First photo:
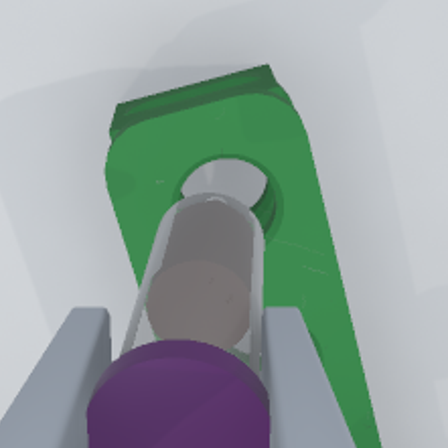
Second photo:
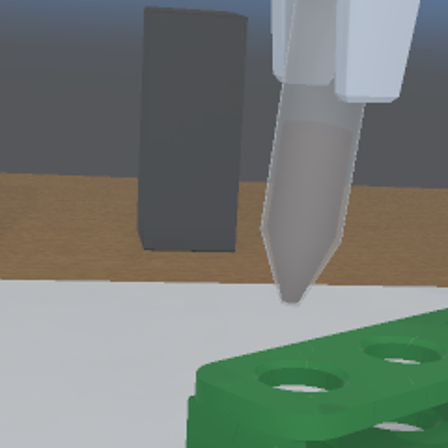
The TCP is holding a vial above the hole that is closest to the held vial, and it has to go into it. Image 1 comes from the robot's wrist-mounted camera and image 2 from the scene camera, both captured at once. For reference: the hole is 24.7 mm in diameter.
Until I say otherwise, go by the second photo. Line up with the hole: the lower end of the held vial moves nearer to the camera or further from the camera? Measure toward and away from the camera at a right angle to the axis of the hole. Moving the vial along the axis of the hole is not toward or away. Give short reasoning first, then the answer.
The second photo: tip at (289, 303), hole at (301, 375)
The first photo: tip at (215, 208), hole at (227, 208)
Let g be the gap along the axis, d the offset away from the second photo's camera, and s the offset to the right in the second photo
s ≈ -4.7 mm
In the second photo it looks 19.5 mm out along the axis: 0.95 g + 0.31 d = 19.5
In the first photo it looks -2.6 mm across the axis (right is positive): 0.77 d - 0.64 s = -2.6
Solving: g = 22.9 mm, d = -7.3 mm
Answer: further
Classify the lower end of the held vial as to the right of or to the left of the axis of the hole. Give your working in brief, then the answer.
Tip at (289, 303), hole at (301, 375)
Gap along the axis ≈ 22.9 mm
Pushed straight in, it lands at (284, 382)
Its miss has a component of 16.5 px to the left
Scale that way ≈ 3.54 px/mm
Offset = 16.5 / 3.54 = 4.7 mm
Answer: left
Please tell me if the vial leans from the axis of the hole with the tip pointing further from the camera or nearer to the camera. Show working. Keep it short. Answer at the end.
If it were straight, the vial would be seen about 75° from end-on
It's seen about 72° from end-on
Its rear end leans 75 - 72 = 3° nearer to the camera, so its tip points further from the camera
Answer: further
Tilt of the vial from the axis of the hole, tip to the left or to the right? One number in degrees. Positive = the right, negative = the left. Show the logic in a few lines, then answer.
Tip at (289, 303)
50 mm back along its center line: (318, 125)
If it were straight, that would be at (301, 121)
The difference has a component of 16.8 px to the right
At about 3.79 px/mm, that's 16.8 / 3.79 = 4.4 mm
Its rear end leans asin(4.4 / 50) = 5° that way, so its tip points to the left
Answer: -5
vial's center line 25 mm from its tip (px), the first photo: (208, 253)
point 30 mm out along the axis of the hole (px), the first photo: (233, 251)
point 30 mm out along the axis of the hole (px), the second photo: (308, 273)
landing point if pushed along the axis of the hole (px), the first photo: (212, 178)
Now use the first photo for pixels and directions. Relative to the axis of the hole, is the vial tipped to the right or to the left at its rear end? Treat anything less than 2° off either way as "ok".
left
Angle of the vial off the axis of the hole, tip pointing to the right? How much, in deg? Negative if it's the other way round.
6
